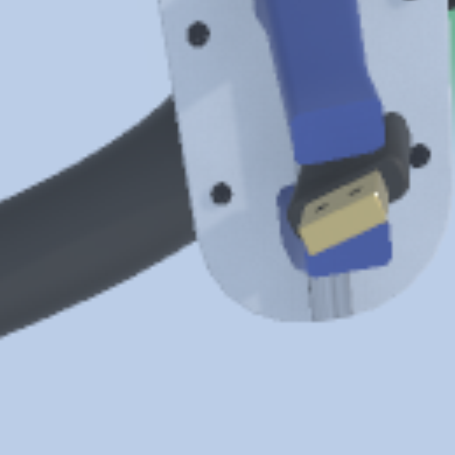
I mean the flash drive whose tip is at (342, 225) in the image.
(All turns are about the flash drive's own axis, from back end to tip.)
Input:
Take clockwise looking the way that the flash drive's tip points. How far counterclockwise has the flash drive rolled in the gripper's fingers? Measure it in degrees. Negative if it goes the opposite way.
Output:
-18

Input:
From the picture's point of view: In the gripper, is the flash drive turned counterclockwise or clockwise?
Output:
counterclockwise
